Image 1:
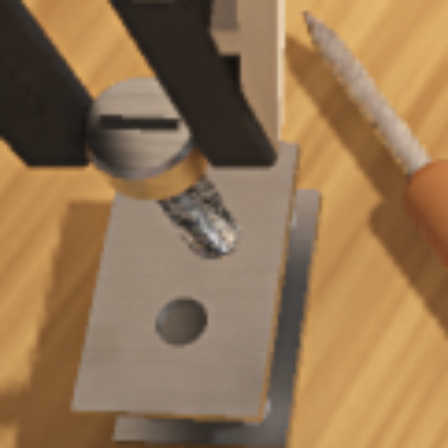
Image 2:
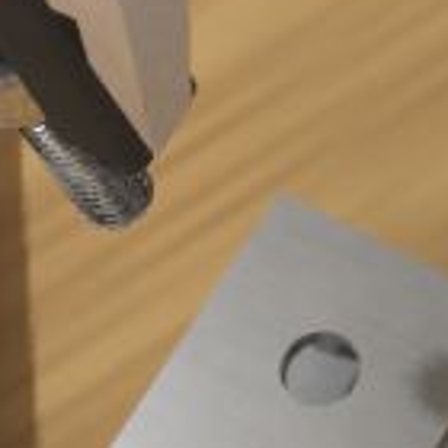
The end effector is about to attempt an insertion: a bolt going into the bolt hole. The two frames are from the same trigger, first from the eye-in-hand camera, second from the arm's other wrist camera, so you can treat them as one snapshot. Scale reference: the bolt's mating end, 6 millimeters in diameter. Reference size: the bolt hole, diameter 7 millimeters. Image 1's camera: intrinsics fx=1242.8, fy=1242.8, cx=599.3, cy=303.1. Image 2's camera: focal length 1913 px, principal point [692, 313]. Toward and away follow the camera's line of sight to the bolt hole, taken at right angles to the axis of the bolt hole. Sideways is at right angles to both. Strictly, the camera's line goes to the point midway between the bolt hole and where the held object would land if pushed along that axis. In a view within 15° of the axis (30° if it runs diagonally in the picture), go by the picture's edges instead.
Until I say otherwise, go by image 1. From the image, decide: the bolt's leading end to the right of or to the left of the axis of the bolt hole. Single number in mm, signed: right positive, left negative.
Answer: 11.8
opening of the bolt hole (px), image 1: [181, 321]
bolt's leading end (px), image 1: [214, 237]
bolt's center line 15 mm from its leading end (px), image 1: [175, 178]
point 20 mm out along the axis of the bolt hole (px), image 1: [129, 262]
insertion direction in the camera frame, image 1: [0.00, 0.37, 0.93]
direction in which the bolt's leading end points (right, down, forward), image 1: [-0.02, 0.36, 0.93]
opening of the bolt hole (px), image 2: [320, 368]
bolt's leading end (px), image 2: [116, 195]
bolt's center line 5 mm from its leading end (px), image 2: [96, 165]
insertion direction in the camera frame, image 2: [0.00, 0.37, 0.93]
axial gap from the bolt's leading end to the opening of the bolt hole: 25.9 mm
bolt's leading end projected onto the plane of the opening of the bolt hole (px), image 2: [198, 320]
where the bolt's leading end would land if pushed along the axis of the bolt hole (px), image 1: [270, 317]
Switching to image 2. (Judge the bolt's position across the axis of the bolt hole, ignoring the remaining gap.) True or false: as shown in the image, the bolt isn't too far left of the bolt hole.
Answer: False
